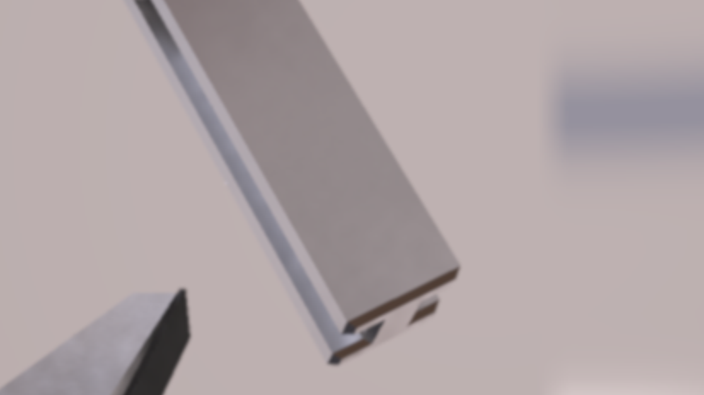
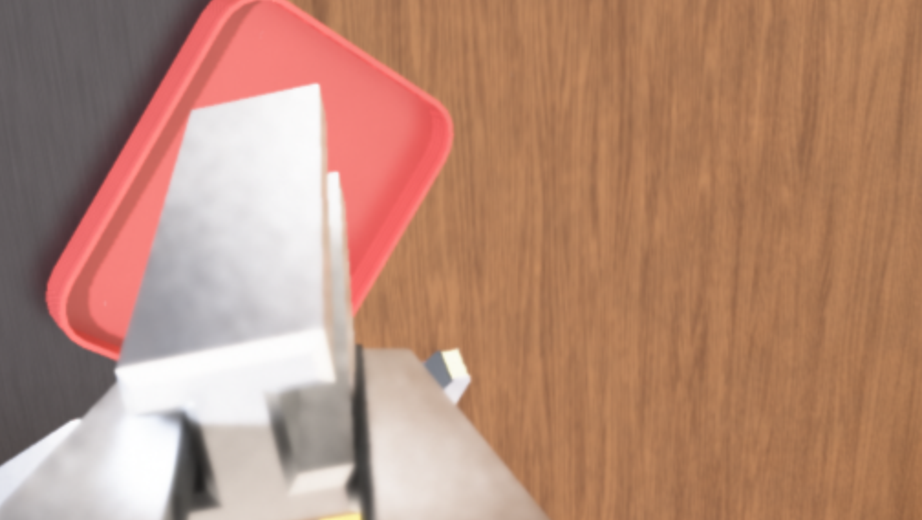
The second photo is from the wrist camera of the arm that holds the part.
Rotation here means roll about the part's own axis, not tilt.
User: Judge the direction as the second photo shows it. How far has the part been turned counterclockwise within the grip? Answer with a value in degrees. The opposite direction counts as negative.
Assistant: +12
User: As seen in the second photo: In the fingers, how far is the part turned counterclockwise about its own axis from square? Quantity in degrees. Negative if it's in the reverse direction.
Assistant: +12
